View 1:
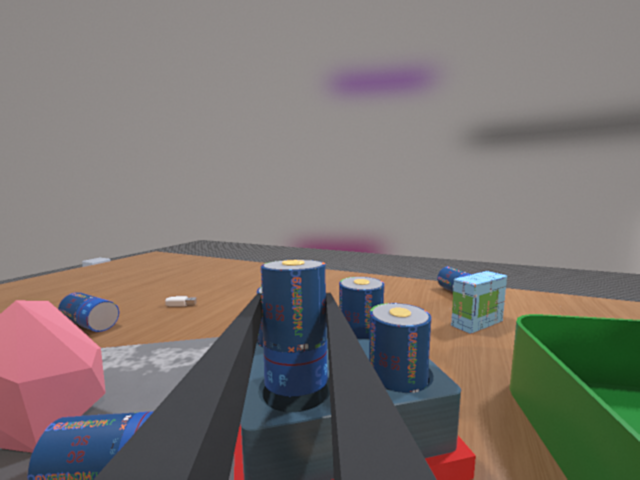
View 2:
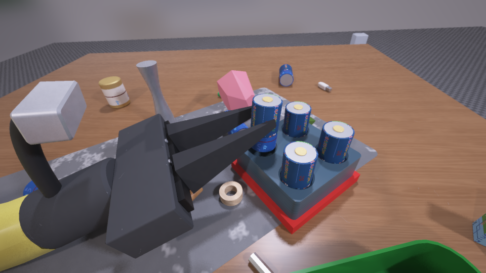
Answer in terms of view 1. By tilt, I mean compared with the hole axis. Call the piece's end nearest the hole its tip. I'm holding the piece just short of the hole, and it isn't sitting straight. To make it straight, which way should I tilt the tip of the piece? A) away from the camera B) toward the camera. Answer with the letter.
A
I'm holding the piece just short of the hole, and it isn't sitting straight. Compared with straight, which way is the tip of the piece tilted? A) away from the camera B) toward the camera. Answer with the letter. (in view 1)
B
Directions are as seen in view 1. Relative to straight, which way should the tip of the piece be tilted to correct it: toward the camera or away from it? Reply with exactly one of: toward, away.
away
